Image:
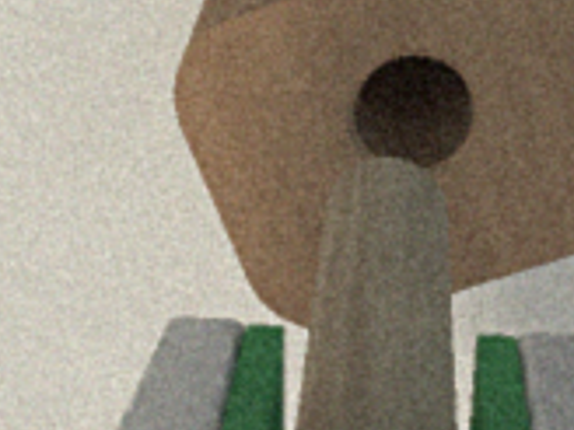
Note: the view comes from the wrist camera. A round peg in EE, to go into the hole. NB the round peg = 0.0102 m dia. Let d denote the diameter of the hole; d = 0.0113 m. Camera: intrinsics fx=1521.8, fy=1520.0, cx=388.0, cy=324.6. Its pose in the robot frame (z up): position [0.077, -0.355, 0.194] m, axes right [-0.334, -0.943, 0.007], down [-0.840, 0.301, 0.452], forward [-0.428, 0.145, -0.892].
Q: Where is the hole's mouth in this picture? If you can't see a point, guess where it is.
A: (414, 116)

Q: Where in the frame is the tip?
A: (386, 215)

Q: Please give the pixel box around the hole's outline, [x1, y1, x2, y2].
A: [354, 57, 474, 172]

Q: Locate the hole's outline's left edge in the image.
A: (354, 118)

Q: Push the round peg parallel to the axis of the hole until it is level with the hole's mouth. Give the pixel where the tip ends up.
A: (385, 139)

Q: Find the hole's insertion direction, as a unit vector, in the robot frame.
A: [0.00, 0.00, -1.00]

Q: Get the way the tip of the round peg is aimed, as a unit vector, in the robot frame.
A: [-0.01, -0.02, -1.00]

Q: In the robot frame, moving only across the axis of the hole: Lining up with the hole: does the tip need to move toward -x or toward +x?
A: +x

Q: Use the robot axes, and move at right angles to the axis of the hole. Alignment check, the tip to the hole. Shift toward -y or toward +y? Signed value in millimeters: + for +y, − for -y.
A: -3

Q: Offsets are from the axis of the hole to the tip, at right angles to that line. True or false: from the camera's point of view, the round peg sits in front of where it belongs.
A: False

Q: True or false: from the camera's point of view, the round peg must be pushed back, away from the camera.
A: False

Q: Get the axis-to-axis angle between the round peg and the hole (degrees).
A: 1°
